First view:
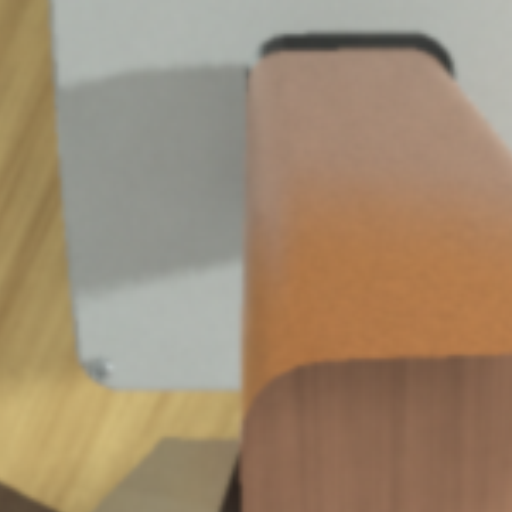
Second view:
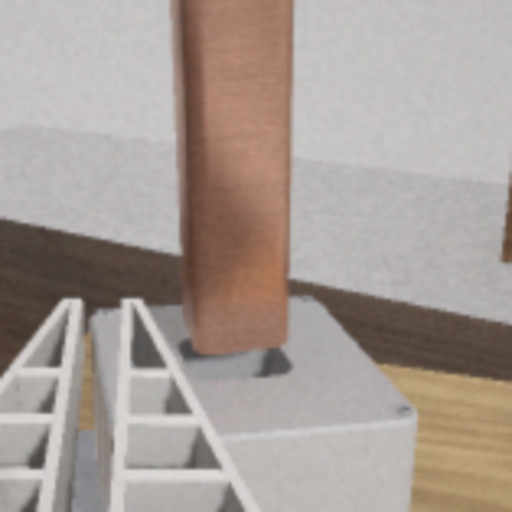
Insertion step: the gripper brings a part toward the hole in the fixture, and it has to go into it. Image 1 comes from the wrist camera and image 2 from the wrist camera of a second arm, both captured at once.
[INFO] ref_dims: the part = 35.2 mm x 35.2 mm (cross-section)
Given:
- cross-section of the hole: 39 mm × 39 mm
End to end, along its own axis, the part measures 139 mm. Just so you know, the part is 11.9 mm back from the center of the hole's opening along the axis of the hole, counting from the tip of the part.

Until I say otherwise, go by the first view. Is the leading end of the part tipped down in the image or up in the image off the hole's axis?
Up
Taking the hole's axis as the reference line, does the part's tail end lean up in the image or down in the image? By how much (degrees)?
Down, 3.3 degrees
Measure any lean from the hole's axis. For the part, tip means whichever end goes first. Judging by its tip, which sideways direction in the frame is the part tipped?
Left
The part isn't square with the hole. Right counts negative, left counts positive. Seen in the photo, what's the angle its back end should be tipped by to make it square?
7.5°
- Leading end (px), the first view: (347, 147)
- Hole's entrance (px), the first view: (351, 136)
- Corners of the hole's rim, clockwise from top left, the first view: (243, 34), (455, 31), (456, 236), (251, 238)
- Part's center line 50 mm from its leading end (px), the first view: (372, 229)
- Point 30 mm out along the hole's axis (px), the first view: (340, 166)
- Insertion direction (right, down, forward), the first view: [0.04, -0.35, 0.93]
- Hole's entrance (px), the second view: (233, 355)
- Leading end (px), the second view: (234, 326)
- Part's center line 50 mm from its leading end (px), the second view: (232, 202)
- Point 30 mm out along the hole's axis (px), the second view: (235, 280)
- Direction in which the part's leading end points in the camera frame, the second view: [0.04, 0.90, 0.44]
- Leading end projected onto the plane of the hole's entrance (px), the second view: (233, 355)
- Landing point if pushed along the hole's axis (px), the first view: (351, 136)
